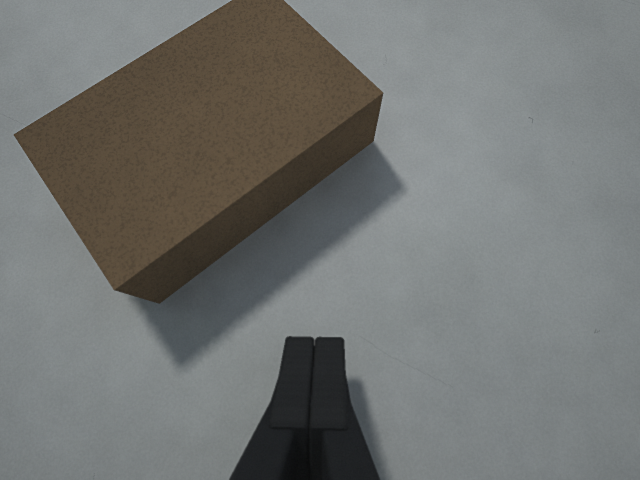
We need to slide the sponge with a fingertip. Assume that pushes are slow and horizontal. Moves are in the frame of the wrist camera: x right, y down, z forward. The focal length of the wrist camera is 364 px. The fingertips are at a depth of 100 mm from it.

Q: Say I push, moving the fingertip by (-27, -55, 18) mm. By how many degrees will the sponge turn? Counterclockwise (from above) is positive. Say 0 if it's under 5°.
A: 0

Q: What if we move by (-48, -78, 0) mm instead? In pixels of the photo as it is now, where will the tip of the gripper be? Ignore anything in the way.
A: (142, 80)
